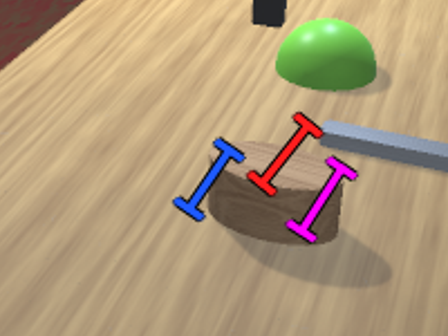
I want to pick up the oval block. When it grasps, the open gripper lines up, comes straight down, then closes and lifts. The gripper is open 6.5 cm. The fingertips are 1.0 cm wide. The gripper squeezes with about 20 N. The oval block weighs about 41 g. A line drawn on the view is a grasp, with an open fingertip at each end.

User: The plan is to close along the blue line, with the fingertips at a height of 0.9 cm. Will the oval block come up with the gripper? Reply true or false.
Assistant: false
